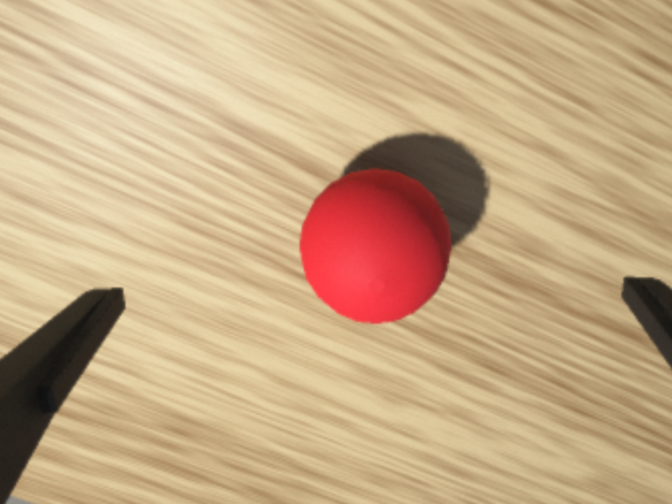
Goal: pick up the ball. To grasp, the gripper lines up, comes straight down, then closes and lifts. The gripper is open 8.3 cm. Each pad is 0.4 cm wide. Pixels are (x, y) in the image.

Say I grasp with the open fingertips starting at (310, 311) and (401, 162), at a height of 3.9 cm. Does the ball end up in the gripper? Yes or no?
Yes
